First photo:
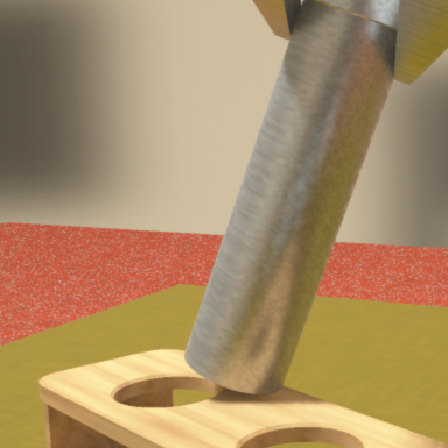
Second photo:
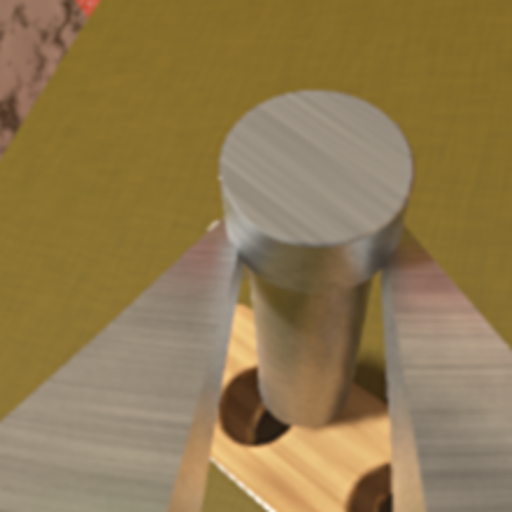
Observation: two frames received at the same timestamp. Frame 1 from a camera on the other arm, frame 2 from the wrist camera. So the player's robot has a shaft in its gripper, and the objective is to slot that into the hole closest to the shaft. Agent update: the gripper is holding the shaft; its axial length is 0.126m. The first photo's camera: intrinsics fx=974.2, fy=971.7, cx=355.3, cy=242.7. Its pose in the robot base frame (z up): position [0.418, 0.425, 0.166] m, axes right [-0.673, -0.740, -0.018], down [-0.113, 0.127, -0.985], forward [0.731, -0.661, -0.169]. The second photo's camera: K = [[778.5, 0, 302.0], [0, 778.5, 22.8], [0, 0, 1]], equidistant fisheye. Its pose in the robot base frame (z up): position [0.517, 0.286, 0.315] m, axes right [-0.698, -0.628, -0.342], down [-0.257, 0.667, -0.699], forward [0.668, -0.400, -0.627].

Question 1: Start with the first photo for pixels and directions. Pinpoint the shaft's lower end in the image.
[234, 369]
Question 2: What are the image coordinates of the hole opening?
[167, 389]
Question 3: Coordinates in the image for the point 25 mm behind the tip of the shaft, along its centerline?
[261, 291]
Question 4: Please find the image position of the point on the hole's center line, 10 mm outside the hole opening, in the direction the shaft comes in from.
[165, 356]
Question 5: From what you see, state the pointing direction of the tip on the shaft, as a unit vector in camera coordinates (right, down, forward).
[-0.34, 0.92, 0.22]
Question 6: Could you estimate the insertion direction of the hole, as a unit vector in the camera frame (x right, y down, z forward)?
[0.02, 0.99, 0.17]
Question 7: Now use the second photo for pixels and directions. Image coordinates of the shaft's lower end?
[305, 385]
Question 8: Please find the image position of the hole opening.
[257, 404]
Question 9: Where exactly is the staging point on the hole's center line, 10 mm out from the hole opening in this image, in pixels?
[245, 394]
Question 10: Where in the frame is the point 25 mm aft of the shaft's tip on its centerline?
[306, 357]
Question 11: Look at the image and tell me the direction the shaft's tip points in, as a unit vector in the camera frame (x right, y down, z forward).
[-0.02, 0.73, 0.68]
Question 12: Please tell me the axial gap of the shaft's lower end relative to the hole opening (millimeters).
5 mm
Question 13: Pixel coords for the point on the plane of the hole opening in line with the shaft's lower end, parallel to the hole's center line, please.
[310, 390]
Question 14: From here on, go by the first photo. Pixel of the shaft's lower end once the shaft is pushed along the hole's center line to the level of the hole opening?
[234, 387]
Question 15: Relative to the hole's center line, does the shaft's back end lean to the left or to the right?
right
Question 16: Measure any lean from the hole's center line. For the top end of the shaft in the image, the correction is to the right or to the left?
left
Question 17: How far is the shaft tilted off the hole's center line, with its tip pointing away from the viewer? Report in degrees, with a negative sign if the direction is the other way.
7
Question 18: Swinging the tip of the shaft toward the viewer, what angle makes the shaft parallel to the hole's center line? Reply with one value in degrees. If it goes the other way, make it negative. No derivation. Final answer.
7
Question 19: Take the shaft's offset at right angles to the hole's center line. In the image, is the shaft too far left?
No
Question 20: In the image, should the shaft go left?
Yes
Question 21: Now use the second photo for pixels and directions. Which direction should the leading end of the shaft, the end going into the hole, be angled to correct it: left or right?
right
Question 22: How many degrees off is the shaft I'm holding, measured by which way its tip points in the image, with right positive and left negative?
-21°
